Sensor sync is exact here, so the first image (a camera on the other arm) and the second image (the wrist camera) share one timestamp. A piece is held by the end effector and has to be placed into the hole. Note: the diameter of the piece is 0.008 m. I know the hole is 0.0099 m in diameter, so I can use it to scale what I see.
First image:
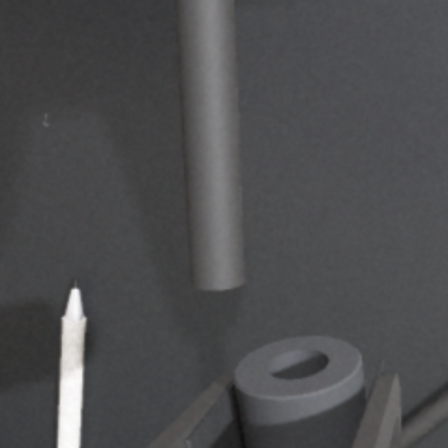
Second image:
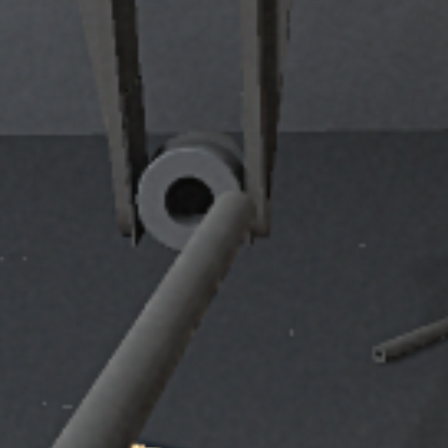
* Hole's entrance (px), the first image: (298, 364)
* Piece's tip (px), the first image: (217, 282)
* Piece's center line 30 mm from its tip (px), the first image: (208, 83)
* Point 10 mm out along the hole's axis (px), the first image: (290, 308)
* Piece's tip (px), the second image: (235, 211)
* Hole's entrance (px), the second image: (189, 201)
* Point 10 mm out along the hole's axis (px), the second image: (182, 210)
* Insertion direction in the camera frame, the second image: [0.02, -0.26, 0.97]
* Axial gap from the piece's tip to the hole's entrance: 15.0 mm
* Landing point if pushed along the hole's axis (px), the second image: (243, 198)
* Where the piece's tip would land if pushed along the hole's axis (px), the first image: (232, 367)
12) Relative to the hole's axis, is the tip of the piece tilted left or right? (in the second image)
Right
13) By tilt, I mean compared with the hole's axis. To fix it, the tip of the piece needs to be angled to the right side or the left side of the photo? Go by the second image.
It needs to be angled to the left side.
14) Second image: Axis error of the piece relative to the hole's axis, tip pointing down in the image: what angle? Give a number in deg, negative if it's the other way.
-7.2
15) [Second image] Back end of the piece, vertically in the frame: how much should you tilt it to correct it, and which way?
7.2°, up
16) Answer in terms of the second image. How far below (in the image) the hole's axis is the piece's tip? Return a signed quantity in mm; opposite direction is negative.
-0.6
